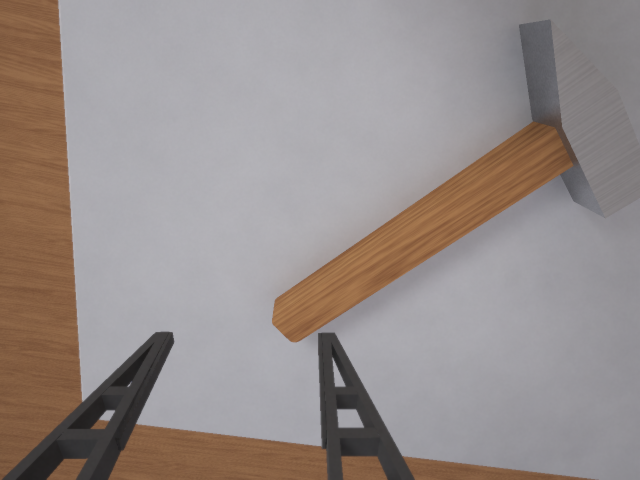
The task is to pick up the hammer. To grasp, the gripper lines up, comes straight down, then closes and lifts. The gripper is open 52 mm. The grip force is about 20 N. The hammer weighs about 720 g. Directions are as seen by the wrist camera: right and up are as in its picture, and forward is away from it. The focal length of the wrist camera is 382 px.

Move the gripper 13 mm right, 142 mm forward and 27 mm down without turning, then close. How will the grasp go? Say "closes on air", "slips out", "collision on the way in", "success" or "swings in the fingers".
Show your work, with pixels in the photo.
Open fingertips: (265, 325) and (336, 325)
Their height above the table: 6 mm
Way in: clear.
The fingers overlap it by 16 mm from their tips.
They meet a corner or a slope.
That's too steep for friction to hold.
Answer: slips out

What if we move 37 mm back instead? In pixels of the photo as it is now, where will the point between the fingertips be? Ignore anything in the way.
(219, 372)

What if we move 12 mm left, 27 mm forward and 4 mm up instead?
(231, 311)
